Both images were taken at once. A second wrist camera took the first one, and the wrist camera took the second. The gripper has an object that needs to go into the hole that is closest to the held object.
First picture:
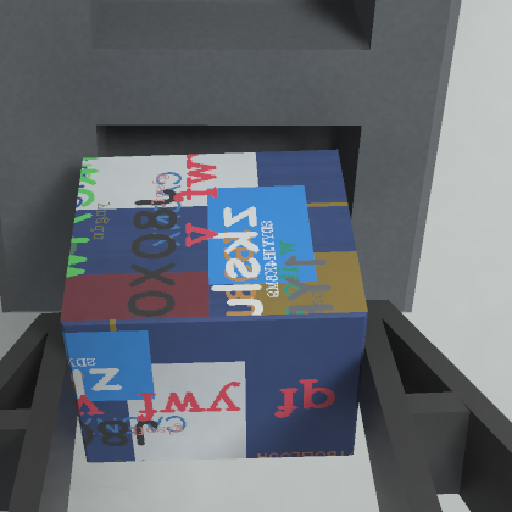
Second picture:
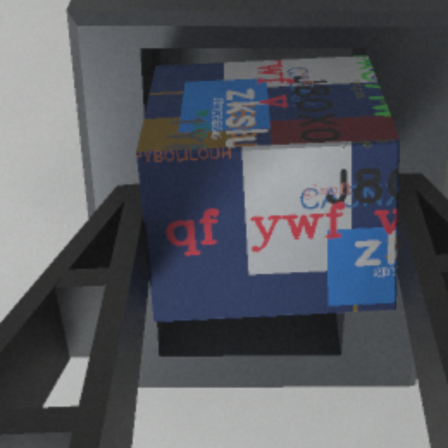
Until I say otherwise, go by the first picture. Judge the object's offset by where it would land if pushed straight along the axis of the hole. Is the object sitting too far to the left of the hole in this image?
Yes
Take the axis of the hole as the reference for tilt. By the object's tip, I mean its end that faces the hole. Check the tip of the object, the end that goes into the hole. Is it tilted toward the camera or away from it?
Toward the camera
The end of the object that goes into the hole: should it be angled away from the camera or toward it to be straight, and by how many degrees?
Away from the camera, 7°
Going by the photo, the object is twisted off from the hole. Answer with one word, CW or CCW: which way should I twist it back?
CW
